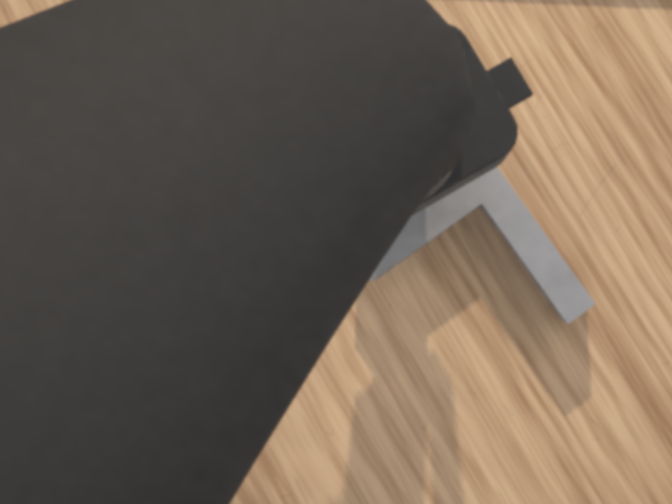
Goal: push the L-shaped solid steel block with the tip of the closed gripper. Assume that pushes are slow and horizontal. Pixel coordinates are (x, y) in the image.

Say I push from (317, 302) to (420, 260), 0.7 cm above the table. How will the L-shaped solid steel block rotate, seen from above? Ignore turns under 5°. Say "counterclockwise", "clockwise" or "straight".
straight
